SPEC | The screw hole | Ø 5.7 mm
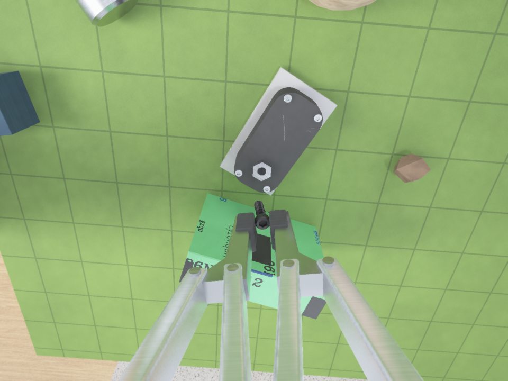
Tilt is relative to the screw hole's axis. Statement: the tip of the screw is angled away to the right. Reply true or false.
false
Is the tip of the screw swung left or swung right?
It's swung left.
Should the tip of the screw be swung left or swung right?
It should be swung right.
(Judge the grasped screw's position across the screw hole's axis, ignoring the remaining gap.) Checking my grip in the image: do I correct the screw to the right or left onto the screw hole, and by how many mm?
Right, 2 mm
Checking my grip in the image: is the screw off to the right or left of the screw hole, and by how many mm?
Left, 2 mm
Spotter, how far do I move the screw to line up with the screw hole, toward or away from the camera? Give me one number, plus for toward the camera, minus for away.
+3 mm
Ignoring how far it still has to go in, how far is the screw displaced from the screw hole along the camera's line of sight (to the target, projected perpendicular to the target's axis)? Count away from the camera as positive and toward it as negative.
+3 mm
